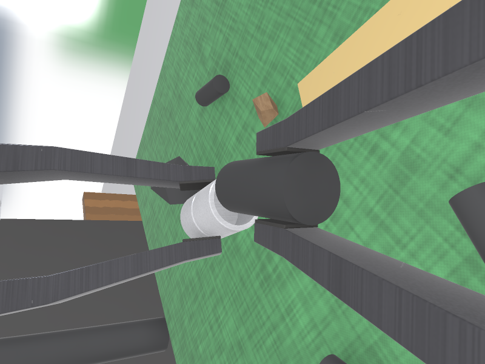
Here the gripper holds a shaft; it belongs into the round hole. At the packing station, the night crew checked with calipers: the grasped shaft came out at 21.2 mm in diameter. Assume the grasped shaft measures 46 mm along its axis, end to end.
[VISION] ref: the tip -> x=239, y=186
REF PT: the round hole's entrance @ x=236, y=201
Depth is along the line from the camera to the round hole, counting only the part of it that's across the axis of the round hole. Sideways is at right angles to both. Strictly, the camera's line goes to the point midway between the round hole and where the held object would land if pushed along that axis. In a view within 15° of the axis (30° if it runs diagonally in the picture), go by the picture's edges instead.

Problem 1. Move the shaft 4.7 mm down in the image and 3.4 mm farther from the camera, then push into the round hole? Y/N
No. Tilt the shaft's tail end 15° up in the image and 11° farther from the camera, pivoting on its tip. Then make that move, and push it straight in.

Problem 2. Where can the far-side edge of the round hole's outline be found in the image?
x=253, y=191

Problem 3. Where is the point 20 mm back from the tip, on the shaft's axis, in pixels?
x=264, y=187

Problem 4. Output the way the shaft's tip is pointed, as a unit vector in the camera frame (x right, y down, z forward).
[-0.48, 0.00, 0.88]

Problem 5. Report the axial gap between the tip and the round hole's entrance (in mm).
12.4

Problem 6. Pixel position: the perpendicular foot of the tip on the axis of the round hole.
x=250, y=193

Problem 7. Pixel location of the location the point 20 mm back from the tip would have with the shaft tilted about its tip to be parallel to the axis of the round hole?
x=266, y=170

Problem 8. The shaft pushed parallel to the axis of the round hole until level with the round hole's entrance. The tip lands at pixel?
x=225, y=195
